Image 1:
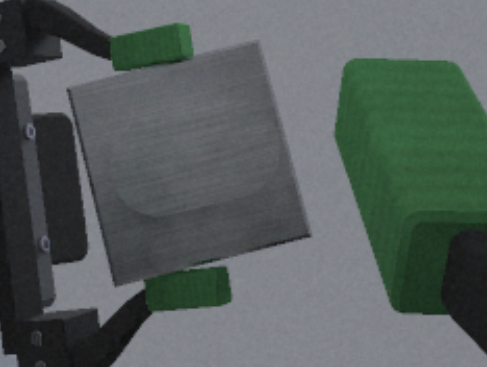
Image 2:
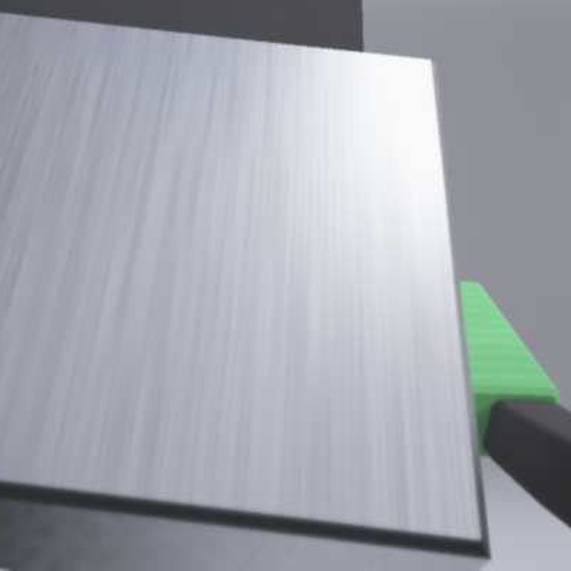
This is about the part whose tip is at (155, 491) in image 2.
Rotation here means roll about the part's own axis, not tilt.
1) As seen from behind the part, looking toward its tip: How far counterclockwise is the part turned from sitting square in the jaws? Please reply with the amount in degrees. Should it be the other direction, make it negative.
-6
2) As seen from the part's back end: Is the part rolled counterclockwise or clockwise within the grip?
Clockwise
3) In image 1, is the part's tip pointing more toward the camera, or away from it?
Toward
